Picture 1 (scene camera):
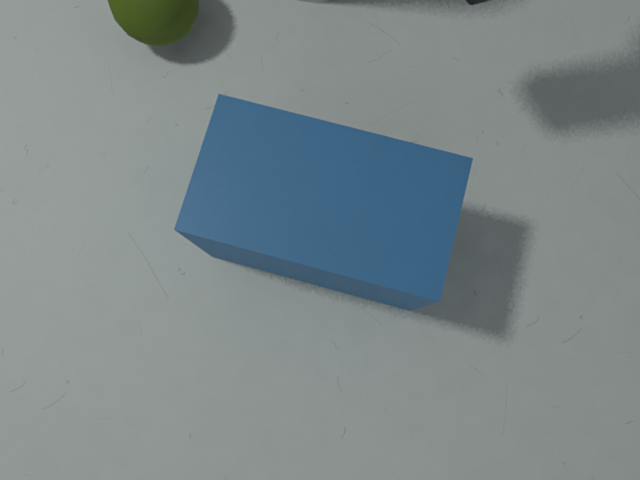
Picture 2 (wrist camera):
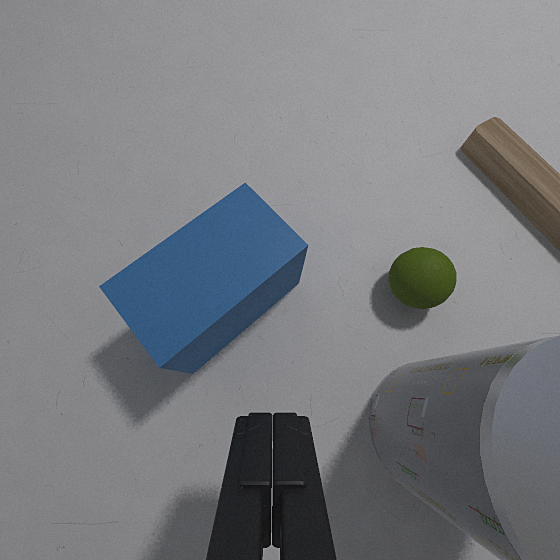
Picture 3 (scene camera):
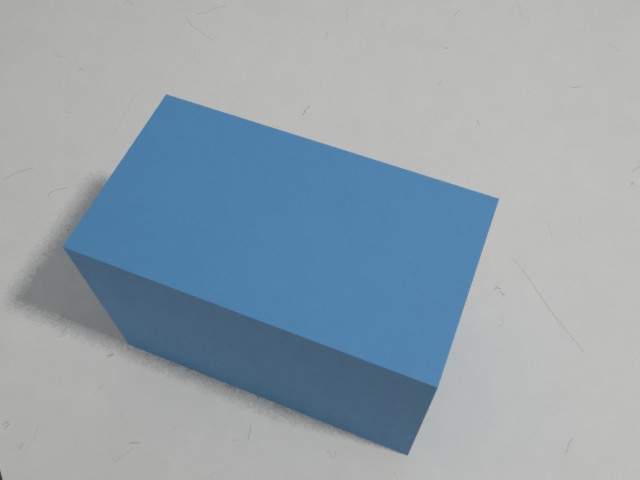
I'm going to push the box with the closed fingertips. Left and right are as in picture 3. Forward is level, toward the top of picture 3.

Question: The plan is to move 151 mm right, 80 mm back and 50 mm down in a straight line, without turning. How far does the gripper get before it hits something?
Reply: About 46 mm
